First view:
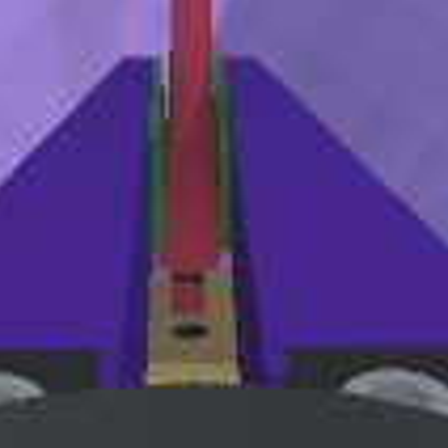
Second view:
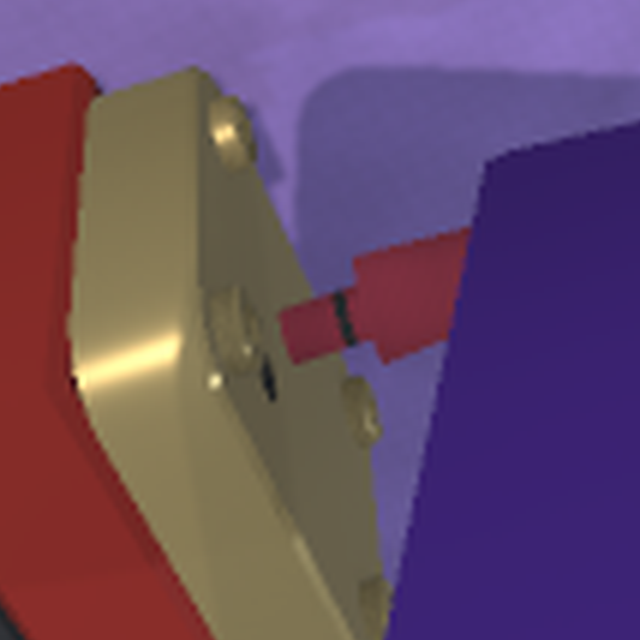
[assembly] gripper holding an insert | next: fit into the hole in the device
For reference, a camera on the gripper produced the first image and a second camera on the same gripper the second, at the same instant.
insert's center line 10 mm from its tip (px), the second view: [429, 290]
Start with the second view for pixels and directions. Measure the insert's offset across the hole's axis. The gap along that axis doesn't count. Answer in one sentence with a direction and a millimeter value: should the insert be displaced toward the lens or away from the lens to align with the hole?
It should be displaced 1.5 mm toward the lens.
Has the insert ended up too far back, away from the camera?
Yes
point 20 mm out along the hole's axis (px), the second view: [554, 276]
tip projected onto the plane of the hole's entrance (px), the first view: [188, 323]
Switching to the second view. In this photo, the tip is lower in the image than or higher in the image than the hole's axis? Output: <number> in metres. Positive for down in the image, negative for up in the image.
-0.0017
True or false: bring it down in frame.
True
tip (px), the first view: [188, 310]
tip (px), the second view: [287, 337]
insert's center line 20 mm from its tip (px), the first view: [189, 136]
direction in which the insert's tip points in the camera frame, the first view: [-0.01, 1.00, 0.08]
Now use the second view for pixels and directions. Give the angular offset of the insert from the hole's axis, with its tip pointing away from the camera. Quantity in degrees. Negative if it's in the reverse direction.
-2
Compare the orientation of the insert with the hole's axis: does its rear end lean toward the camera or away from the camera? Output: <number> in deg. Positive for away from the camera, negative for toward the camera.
2
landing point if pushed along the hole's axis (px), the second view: [264, 345]
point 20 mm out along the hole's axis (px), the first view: [188, 155]
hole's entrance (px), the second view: [266, 371]
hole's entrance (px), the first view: [190, 331]
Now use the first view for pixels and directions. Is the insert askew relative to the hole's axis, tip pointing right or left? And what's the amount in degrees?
left, 1 deg
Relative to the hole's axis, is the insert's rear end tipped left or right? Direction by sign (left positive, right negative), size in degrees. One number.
-1
